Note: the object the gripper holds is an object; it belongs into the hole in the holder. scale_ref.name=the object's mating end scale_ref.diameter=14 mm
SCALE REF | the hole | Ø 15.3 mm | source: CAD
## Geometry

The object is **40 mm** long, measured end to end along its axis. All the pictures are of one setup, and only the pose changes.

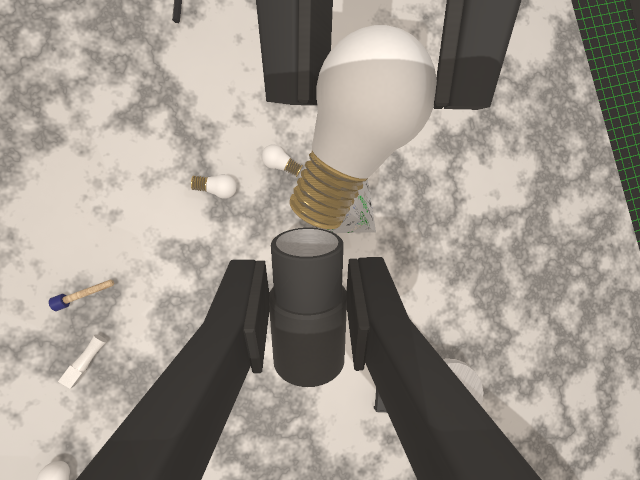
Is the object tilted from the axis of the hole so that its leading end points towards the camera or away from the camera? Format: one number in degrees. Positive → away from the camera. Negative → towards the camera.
8
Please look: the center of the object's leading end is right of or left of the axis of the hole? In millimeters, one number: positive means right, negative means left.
2.0
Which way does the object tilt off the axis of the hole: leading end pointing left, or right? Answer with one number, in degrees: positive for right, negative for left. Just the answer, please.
-24
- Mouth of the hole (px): (307,241)
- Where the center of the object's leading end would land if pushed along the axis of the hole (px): (315,241)

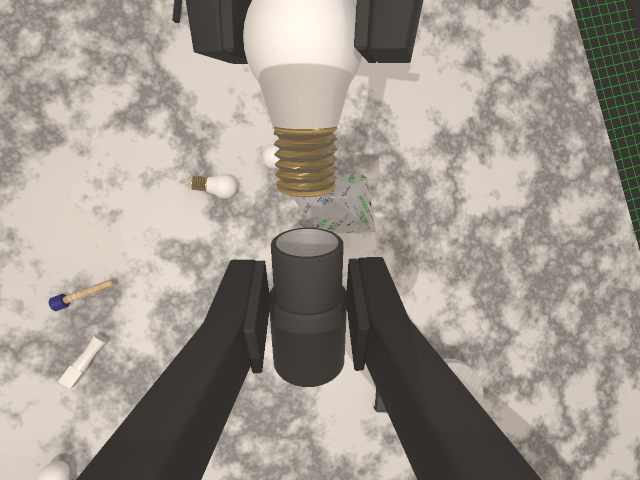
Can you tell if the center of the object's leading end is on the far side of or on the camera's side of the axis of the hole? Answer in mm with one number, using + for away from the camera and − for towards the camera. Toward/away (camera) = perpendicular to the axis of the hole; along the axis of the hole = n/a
0.0
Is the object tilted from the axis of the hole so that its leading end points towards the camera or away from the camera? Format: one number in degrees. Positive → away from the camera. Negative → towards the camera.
0
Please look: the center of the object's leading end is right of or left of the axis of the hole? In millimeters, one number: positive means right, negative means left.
0.0
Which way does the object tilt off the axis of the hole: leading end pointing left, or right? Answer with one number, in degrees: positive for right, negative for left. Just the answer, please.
0
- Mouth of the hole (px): (307,241)
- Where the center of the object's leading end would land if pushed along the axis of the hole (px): (307,241)

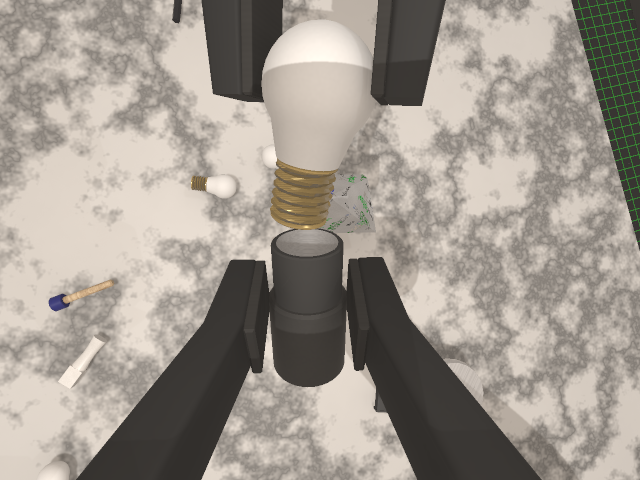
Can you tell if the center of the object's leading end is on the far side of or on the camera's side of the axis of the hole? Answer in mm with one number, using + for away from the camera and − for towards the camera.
0.2
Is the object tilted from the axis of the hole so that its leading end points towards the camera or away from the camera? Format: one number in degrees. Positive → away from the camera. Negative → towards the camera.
3
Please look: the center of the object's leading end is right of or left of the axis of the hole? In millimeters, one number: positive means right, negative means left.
-2.0
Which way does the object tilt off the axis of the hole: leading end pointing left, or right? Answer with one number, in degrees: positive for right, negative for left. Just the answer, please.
-10
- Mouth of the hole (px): (307,241)
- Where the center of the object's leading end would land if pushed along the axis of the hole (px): (299,241)

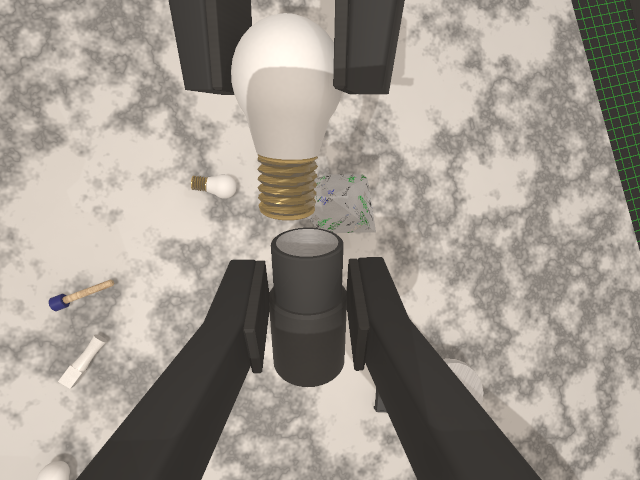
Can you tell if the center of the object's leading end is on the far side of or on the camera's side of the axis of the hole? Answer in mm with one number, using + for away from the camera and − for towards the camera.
2.7
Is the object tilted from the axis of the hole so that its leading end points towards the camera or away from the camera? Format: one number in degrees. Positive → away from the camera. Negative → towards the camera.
1
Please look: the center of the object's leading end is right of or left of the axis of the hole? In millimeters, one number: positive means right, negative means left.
-4.6
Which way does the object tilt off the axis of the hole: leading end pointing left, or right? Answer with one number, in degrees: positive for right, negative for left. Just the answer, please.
-3
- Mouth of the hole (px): (307,241)
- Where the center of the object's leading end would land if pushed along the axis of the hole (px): (288,237)

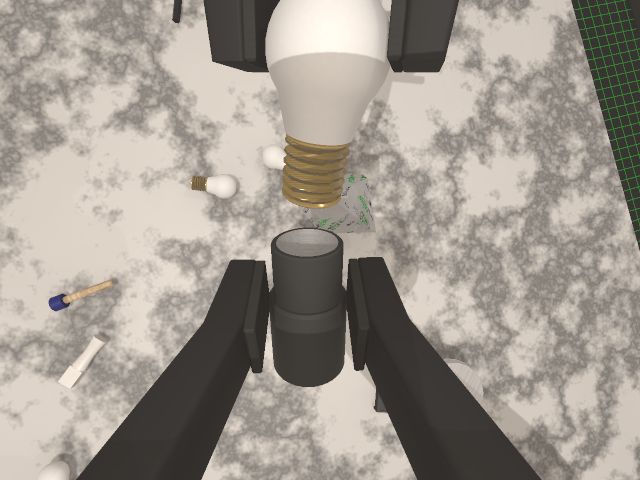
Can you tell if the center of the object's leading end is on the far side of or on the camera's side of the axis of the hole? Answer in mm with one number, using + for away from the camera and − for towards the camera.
-1.2
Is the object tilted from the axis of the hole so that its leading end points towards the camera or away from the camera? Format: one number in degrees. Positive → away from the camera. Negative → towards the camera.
7
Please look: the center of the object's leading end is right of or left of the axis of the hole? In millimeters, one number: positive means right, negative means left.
1.1
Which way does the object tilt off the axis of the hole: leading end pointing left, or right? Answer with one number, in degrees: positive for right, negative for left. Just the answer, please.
-7
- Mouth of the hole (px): (307,241)
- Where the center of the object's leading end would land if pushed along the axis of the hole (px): (311,243)

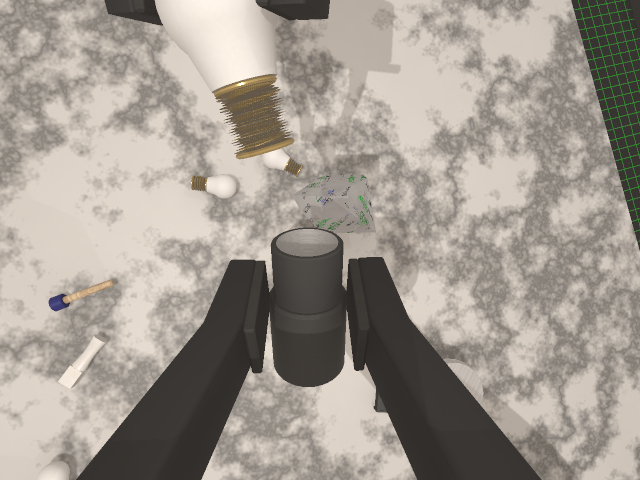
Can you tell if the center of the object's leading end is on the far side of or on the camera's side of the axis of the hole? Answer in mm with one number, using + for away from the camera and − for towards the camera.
2.1
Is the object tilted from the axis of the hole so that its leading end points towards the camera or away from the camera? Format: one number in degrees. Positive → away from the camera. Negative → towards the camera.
-6
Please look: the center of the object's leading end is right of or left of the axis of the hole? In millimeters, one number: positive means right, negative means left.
-8.7
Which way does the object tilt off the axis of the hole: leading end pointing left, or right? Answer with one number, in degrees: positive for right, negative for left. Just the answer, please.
15
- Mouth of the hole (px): (307,241)
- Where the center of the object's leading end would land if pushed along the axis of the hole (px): (271,239)

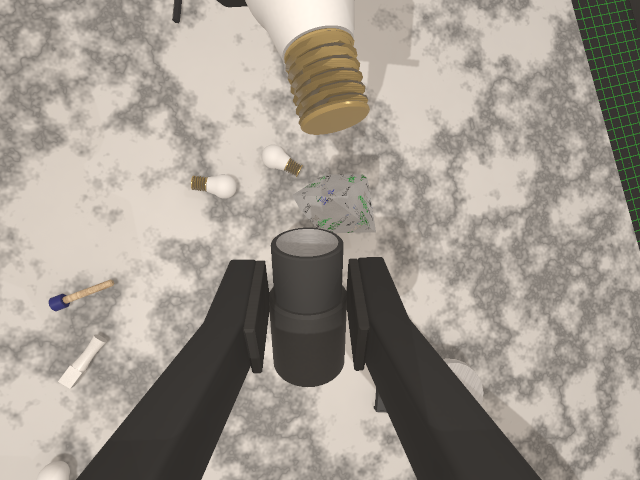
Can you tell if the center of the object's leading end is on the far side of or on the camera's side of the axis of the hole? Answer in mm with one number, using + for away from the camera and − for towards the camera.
-7.6
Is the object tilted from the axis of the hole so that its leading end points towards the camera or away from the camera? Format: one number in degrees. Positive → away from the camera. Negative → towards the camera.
-26
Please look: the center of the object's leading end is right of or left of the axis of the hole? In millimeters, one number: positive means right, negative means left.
6.0
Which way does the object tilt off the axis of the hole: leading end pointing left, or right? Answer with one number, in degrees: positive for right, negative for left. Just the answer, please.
14
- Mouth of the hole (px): (307,241)
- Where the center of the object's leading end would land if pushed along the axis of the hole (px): (332,256)

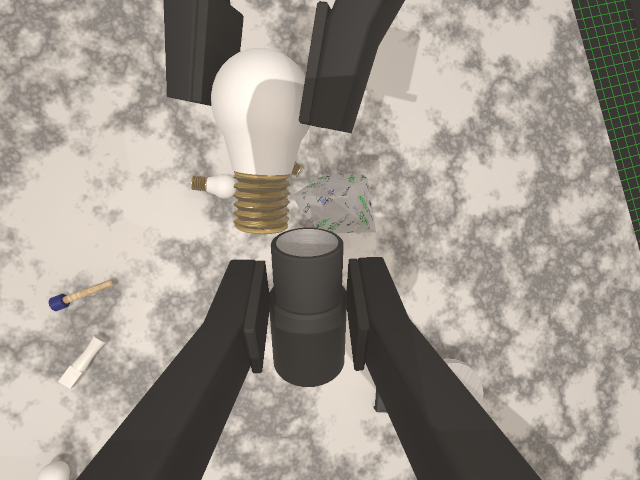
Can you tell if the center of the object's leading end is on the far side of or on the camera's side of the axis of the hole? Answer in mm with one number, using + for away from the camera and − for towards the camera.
5.1
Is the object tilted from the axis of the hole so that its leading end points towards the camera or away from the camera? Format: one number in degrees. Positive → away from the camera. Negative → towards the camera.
-7
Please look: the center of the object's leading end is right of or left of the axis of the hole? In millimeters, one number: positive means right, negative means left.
-11.2
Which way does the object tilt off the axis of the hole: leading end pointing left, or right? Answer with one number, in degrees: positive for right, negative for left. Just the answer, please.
-5
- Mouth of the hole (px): (307,241)
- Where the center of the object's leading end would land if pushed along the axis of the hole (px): (262,235)
